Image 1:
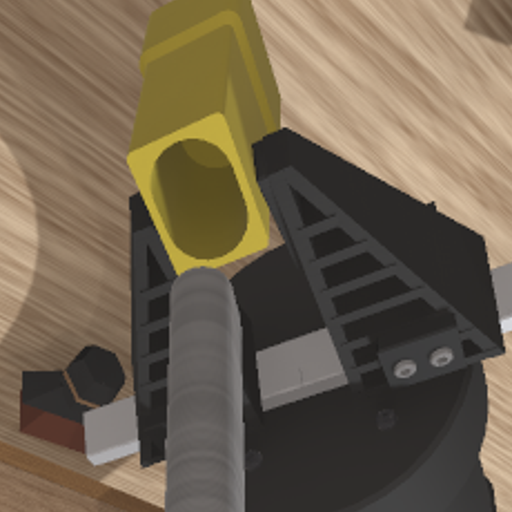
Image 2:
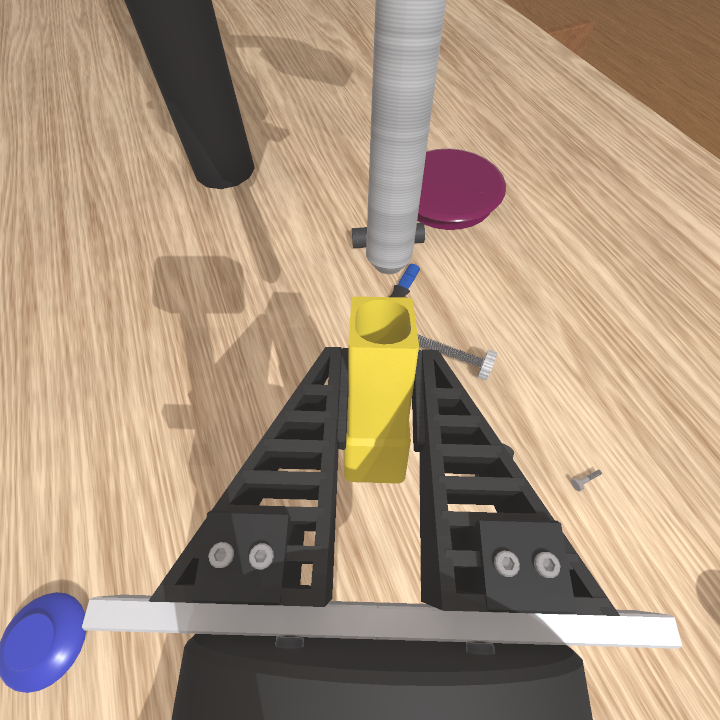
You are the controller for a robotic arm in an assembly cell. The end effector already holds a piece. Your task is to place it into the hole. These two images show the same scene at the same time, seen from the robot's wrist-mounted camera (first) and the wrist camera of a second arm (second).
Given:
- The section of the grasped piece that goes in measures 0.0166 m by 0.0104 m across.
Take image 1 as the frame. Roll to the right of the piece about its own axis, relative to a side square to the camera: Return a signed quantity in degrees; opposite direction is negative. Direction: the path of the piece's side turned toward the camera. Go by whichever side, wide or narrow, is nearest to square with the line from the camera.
-14.2
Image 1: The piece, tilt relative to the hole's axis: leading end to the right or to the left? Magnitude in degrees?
left, 3.9°
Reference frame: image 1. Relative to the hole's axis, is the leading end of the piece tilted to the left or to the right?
left
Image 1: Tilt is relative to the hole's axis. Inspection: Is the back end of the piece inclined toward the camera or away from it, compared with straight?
The back end is inclined 6.5° away from the camera.
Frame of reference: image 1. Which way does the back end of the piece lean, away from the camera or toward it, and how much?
Away from the camera, 6.5 degrees.
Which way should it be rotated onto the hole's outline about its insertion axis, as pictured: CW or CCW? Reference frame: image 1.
CCW
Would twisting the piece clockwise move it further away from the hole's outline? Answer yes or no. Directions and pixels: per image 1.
Yes
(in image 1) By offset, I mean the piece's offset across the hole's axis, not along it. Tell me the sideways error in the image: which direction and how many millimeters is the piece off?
Right, 2.9 mm
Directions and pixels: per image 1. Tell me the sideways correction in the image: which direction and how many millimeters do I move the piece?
Left, 2.9 mm
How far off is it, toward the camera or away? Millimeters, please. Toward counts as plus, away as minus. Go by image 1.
-4.6 mm
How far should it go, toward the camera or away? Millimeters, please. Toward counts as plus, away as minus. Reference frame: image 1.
+4.6 mm
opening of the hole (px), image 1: (199, 202)
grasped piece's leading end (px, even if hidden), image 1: (206, 294)
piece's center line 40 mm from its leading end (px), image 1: (206, 472)
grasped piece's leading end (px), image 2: (389, 261)
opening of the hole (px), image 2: (382, 320)
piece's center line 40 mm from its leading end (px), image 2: (406, 60)
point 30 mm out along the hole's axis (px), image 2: (389, 214)
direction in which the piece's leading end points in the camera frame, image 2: [-0.02, 0.67, 0.74]
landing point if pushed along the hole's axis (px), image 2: (384, 332)
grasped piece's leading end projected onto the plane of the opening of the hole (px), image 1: (212, 230)
